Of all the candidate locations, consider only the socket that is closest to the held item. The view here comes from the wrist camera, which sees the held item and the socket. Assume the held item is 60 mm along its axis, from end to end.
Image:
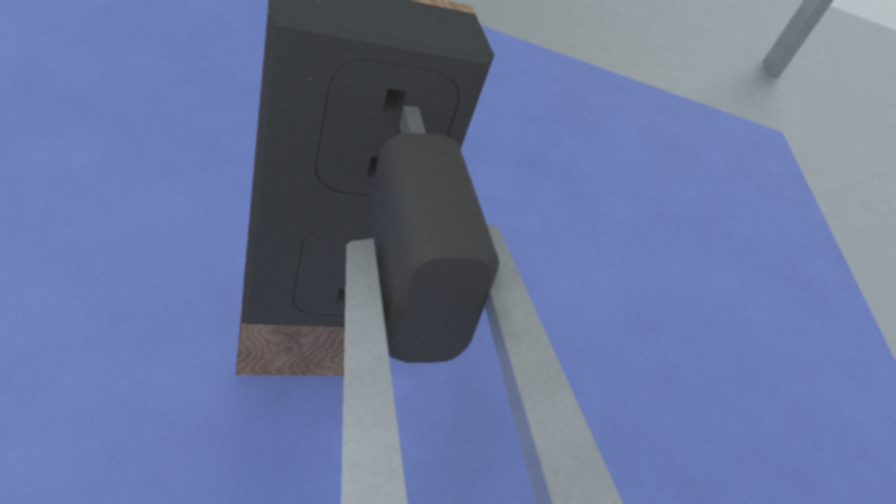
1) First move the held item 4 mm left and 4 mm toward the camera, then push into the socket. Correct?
No. Turn the held item 4° clockwise, as seen from its tail end. Then make that move, and push it straight in.
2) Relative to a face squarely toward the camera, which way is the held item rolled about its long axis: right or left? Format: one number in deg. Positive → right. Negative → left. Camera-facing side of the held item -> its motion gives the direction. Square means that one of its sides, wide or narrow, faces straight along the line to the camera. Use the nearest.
20
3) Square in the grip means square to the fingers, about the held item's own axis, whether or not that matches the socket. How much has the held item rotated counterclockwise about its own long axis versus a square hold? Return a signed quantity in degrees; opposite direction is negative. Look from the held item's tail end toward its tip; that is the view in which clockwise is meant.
-13
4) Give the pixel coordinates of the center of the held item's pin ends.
(401, 150)
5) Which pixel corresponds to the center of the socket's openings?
(385, 136)
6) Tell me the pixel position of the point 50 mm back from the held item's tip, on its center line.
(432, 279)
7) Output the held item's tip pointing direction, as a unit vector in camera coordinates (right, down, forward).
[-0.19, -0.69, 0.70]
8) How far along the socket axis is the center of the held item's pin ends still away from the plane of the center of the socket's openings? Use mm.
2 mm
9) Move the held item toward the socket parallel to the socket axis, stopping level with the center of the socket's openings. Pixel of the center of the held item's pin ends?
(400, 144)
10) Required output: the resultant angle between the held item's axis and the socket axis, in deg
2°
